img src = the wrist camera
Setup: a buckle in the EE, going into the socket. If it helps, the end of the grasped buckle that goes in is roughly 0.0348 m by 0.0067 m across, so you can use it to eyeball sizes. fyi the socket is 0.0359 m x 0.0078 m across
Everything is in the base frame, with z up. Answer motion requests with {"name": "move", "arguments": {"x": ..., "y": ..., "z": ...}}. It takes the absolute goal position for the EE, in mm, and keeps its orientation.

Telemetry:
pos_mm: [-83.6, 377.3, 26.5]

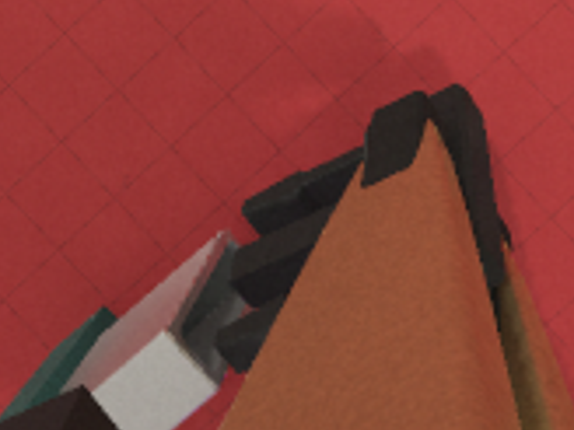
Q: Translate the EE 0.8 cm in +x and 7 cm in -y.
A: {"name": "move", "arguments": {"x": -75.6, "y": 307.3, "z": 26.5}}
